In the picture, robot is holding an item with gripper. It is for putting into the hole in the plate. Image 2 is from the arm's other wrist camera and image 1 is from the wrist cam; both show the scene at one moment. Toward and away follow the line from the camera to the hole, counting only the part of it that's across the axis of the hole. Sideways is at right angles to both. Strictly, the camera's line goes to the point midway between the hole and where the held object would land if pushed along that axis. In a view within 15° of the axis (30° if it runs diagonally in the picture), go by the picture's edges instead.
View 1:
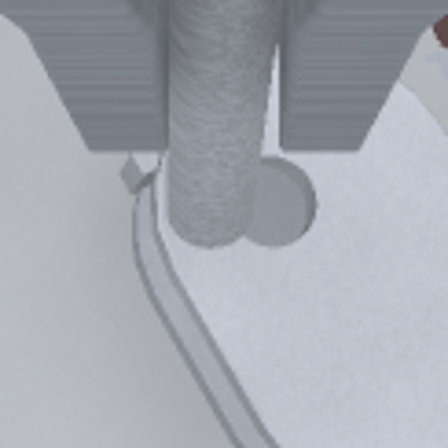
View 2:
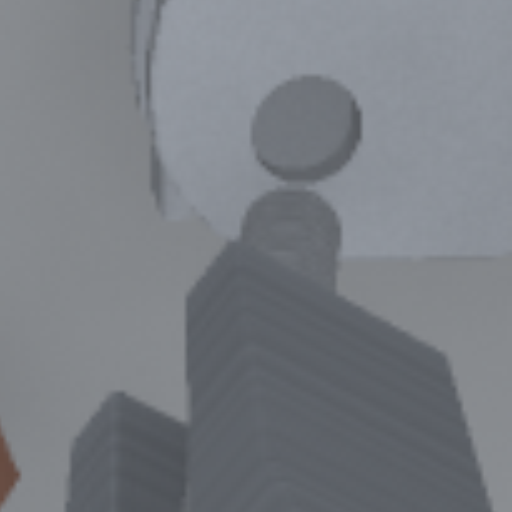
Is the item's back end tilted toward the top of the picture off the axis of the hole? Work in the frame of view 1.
Yes
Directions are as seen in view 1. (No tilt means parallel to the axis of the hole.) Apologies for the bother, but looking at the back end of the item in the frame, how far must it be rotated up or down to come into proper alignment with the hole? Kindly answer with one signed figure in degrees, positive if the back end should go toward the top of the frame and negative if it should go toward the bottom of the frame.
-11°
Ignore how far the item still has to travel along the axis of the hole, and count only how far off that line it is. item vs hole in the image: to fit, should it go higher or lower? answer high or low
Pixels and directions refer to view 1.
high
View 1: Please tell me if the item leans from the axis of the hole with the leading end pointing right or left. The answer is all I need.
Right
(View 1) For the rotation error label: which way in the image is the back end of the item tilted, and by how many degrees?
Left, 10°
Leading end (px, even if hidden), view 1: (209, 213)
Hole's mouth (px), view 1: (271, 201)
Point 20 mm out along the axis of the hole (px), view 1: (319, 155)
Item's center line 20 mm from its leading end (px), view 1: (215, 130)
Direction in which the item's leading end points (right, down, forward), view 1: [-0.04, 0.40, 0.92]
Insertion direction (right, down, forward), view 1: [-0.22, 0.22, 0.95]
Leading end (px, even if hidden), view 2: (291, 228)
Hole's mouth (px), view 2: (306, 130)
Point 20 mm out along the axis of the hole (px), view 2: (350, 203)
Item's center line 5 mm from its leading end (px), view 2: (288, 250)
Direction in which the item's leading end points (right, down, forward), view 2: [0.16, -0.52, 0.84]
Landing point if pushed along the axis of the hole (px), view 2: (284, 213)
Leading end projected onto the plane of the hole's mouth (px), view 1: (202, 221)
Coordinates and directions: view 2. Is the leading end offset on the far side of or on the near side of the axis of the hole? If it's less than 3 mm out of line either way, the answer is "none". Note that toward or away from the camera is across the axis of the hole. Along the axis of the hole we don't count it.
Far side
